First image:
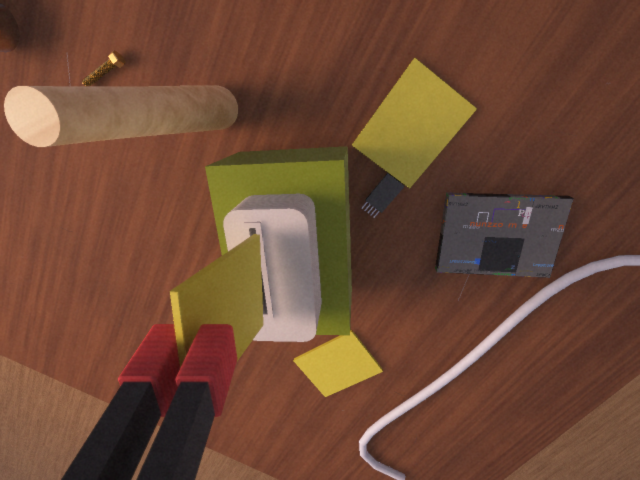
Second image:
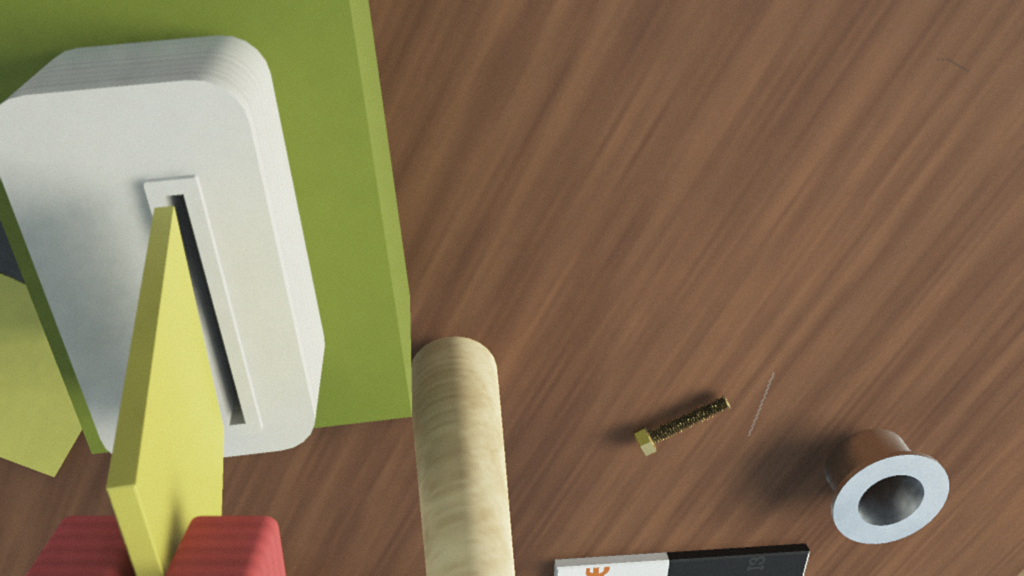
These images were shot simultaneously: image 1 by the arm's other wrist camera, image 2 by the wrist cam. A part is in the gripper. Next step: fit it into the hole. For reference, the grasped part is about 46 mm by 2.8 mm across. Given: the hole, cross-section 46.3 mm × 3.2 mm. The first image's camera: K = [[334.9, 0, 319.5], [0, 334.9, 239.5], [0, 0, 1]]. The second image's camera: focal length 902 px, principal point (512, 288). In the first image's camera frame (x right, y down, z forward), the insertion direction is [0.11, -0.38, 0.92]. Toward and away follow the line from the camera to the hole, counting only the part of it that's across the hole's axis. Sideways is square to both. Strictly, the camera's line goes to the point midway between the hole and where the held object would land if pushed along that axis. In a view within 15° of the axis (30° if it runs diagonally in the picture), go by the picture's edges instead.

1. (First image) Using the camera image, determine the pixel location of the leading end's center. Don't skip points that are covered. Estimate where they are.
(259, 281)
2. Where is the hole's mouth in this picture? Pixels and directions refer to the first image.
(258, 273)
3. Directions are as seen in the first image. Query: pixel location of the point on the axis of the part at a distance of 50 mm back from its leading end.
(197, 344)
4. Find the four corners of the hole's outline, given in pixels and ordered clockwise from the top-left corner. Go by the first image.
(248, 228), (255, 228), (267, 314), (261, 314)
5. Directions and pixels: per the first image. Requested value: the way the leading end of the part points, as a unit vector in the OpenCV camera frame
[0.23, -0.30, 0.93]
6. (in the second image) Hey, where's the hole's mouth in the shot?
(207, 318)
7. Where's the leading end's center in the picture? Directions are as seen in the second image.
(192, 327)
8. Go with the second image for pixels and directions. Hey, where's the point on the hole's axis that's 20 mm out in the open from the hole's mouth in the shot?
(183, 388)
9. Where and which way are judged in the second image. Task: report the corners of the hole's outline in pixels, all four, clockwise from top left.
(163, 196), (183, 194), (245, 423), (228, 425)
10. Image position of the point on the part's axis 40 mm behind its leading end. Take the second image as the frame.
(177, 509)
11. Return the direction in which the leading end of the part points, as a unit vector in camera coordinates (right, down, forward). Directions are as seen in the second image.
[-0.23, -0.56, 0.80]
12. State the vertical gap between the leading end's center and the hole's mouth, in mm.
5 mm
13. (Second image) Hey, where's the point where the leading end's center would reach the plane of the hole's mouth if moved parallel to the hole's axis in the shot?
(197, 312)
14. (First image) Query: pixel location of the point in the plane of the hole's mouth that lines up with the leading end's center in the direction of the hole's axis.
(261, 276)
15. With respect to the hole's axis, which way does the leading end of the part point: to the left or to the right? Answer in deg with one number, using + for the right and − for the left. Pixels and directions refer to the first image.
9
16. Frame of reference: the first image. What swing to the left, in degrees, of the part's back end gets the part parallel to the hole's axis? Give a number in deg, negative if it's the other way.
-9
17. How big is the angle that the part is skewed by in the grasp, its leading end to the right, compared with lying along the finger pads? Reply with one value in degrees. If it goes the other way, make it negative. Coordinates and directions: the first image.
13
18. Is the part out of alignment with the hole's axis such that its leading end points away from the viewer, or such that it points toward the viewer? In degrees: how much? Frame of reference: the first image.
0°
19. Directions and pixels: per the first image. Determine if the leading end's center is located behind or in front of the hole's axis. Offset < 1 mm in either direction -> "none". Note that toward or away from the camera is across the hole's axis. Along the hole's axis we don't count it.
none
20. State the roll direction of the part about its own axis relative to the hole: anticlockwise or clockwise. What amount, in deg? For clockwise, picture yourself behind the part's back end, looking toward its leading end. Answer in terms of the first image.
Clockwise, 4°
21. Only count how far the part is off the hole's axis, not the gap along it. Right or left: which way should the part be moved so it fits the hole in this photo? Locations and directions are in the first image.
left
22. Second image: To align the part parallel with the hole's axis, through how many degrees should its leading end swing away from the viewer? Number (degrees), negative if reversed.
1
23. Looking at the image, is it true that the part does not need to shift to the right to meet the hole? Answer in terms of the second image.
No
